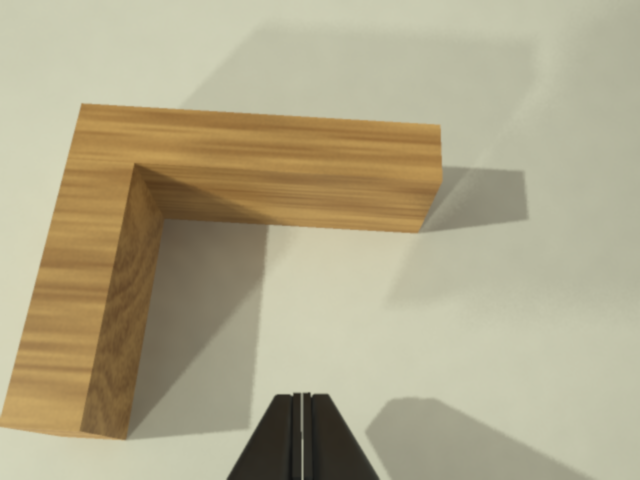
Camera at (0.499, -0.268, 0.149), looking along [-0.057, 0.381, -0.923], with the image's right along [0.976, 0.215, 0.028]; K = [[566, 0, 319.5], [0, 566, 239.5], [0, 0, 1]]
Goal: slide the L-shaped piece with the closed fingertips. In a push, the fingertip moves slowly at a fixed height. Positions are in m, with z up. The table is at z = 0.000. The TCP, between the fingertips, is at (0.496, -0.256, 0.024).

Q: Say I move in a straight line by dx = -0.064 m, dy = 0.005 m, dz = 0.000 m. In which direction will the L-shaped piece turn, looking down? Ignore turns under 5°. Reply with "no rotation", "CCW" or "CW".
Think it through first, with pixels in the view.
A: The push goes from (302, 411) to (26, 323).
In the view, it goes mostly left.
The center of mass is at (199, 222). Projected to the push's height, it's at (194, 208).
The push's line passes below the center of mass.
Pushing left, below the center of mass, turns it clockwise.
Answer: CW

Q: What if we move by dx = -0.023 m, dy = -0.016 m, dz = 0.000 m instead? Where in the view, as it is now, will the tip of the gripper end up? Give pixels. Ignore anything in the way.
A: (176, 464)

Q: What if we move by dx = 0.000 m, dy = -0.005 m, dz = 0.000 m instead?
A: (296, 436)
